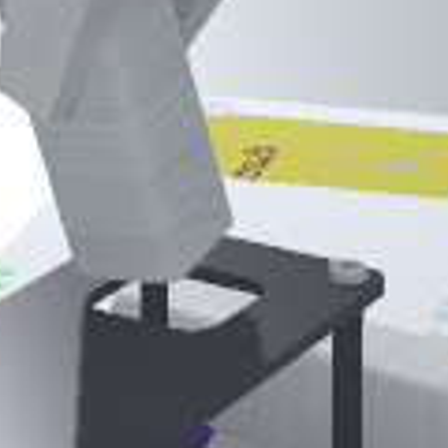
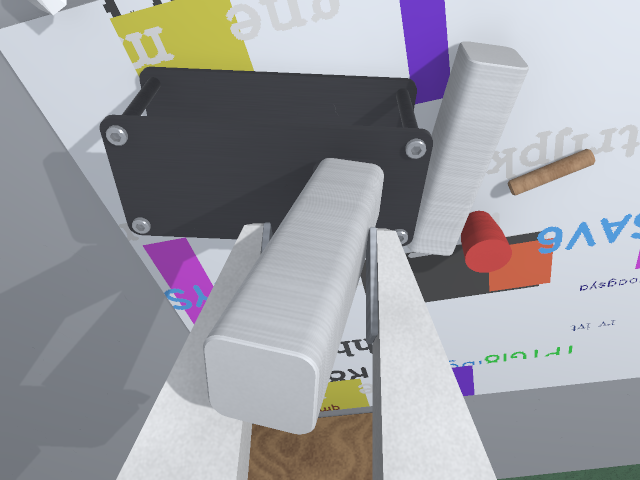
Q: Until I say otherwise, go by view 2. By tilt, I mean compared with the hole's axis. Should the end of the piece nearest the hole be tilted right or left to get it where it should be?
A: left
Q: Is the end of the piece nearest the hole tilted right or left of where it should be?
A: right
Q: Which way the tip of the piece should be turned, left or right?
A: It should be turned to the left.
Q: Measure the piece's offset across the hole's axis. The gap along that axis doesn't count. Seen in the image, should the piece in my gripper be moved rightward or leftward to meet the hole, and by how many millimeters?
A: Leftward, 1 mm
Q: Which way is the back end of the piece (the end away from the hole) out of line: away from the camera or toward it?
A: Toward it
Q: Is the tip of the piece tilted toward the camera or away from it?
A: away
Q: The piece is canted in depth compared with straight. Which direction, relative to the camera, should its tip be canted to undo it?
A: Toward the camera
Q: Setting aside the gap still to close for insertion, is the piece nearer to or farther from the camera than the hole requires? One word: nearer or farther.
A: nearer
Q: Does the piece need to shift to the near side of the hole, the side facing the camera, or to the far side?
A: far
